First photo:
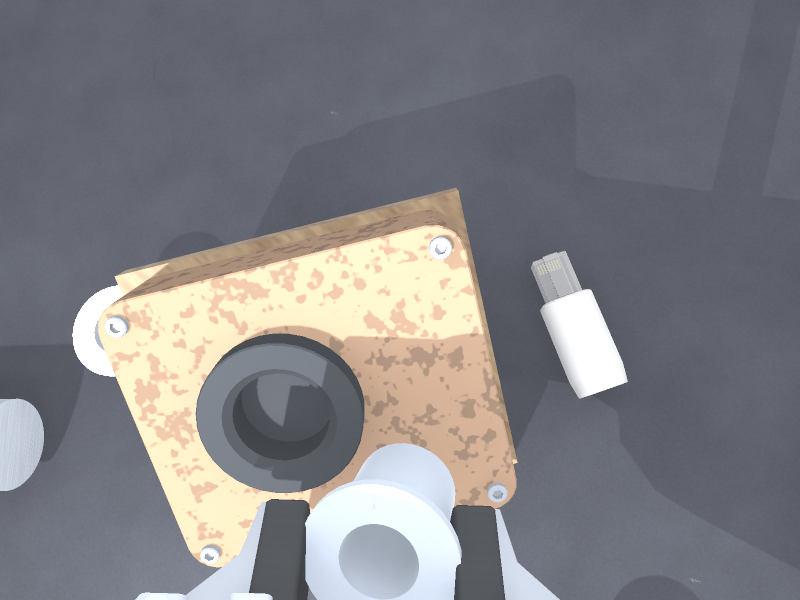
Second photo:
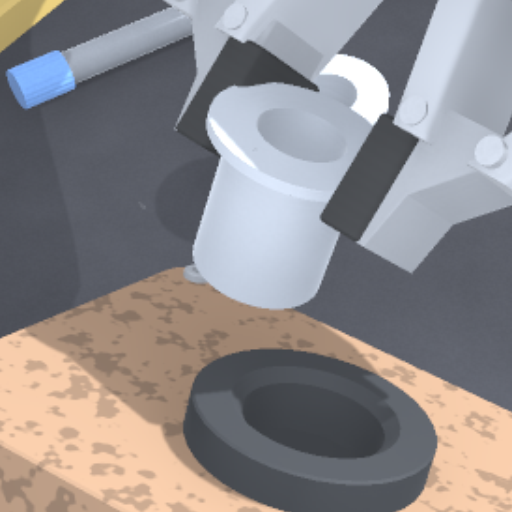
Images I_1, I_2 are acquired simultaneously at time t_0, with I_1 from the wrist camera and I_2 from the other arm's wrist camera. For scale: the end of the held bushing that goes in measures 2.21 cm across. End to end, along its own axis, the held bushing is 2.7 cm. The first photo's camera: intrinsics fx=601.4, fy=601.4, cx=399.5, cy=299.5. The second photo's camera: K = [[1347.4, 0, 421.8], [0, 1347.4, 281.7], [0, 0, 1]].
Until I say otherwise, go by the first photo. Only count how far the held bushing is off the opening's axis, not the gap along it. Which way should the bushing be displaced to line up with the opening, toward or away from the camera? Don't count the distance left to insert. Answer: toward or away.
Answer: toward
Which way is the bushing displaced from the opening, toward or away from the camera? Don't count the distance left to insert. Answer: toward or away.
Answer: away
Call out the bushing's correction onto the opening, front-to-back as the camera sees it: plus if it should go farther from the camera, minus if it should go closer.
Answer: -7.1 mm
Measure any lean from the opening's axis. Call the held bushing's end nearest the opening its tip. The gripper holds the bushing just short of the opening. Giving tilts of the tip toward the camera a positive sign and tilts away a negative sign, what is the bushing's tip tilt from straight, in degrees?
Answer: -5°
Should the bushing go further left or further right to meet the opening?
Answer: left
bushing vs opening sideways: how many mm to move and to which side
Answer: 30.6 mm, left
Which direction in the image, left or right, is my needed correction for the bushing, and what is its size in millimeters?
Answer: Left, 30.6 mm
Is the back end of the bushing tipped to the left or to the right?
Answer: left
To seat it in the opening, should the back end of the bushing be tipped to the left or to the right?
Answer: right
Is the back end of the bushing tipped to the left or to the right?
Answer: left
